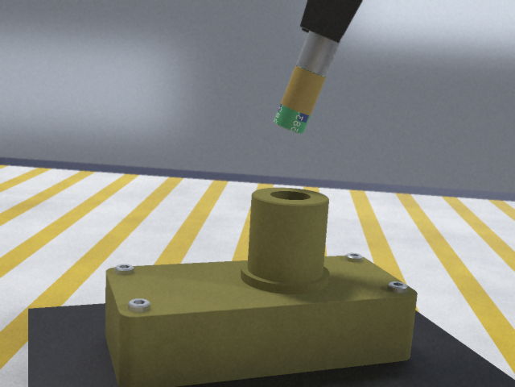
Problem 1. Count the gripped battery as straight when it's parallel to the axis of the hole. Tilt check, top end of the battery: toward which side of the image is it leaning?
Right
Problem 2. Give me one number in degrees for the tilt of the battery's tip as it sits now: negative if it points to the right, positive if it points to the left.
+18°
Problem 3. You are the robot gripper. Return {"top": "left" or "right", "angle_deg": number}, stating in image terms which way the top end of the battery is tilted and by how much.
{"top": "right", "angle_deg": 18}
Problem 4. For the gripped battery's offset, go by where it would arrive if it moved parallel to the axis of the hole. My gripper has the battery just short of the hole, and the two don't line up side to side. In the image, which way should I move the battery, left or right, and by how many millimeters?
Right, 2.2 mm
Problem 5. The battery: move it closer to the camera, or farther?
Closer
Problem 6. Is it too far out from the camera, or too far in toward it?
Too far out from the camera, 17.5 mm.
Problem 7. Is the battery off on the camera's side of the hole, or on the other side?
the other side
